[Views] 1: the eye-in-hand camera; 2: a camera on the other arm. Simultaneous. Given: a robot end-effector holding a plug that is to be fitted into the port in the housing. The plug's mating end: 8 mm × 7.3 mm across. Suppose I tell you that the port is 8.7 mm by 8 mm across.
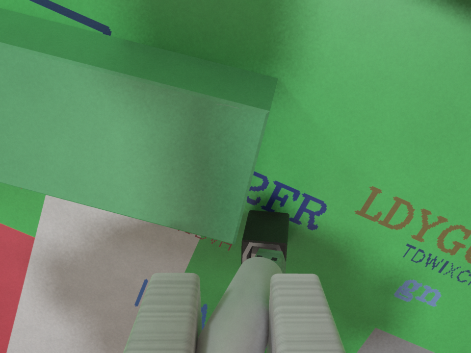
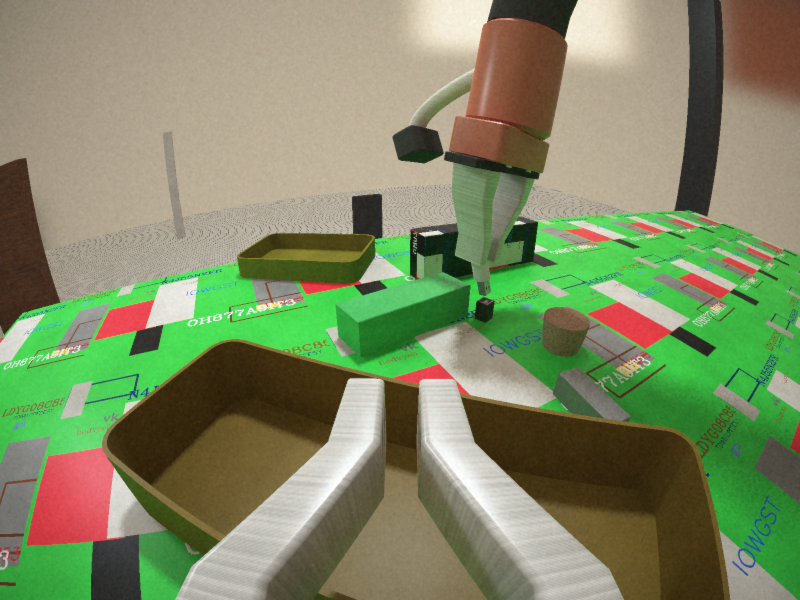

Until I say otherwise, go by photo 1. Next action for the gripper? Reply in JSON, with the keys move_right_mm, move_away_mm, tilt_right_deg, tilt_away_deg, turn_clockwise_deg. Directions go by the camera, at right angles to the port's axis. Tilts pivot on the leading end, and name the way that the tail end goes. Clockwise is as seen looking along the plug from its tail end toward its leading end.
{"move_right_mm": -1.7, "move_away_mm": 2.6, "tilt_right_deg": 7, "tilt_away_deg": 12, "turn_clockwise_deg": 0}

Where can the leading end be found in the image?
(269, 263)

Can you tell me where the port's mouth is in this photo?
(263, 260)

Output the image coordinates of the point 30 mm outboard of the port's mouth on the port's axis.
(250, 347)

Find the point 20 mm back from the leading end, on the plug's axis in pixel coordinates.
(253, 300)

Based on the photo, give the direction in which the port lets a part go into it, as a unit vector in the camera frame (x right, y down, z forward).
[0.14, -0.43, 0.89]

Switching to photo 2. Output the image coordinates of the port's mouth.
(485, 300)

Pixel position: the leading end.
(484, 293)

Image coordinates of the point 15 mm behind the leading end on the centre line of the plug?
(481, 276)

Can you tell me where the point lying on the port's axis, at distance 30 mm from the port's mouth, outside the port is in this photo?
(489, 264)

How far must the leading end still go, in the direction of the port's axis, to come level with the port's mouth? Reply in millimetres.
5 mm

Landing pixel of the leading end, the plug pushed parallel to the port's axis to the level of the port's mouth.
(484, 298)

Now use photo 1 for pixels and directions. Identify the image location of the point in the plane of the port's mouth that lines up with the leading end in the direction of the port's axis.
(271, 252)

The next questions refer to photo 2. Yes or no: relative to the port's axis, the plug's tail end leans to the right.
No

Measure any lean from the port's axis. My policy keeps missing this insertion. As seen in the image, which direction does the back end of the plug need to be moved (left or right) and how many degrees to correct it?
Right, 14 degrees
